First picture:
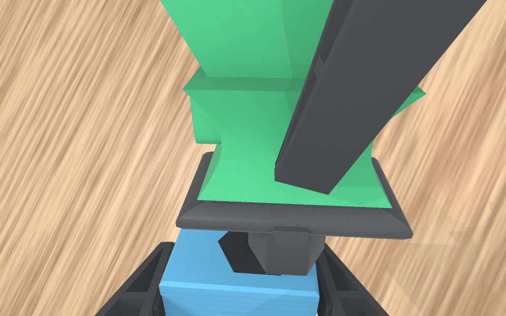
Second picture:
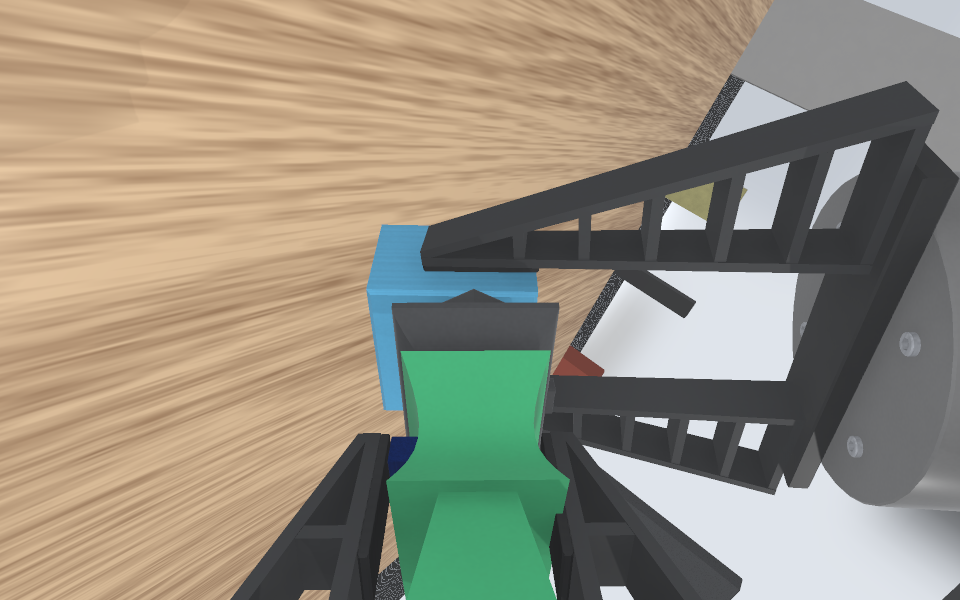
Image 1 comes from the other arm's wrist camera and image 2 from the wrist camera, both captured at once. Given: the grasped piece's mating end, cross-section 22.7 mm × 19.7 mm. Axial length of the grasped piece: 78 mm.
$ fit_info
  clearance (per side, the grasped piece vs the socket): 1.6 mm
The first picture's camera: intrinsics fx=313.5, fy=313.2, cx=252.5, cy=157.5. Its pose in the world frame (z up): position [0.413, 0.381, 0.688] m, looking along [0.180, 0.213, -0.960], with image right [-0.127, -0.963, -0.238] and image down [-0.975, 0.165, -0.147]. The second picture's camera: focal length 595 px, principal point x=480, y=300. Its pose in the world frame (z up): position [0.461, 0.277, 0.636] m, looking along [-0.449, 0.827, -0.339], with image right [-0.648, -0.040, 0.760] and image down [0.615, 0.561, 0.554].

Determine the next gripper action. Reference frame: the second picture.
Move the grasped piece 1.7 mm left and 8.1 mm to the far side. Then push it straight in.
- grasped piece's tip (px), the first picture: x=285, y=248
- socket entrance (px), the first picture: x=259, y=243
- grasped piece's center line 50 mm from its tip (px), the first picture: x=296, y=90
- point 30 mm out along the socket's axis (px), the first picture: x=261, y=161
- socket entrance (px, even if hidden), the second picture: x=465, y=345
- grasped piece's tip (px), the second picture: x=473, y=323
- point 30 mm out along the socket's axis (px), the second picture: x=461, y=448
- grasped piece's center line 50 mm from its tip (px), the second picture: x=476, y=522
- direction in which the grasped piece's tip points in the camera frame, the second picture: [-0.02, -0.67, 0.75]
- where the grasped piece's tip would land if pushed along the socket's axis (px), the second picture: x=473, y=321
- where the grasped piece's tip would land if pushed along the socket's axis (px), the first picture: x=285, y=250
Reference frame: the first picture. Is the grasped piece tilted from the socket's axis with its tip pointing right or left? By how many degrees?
right, 1°
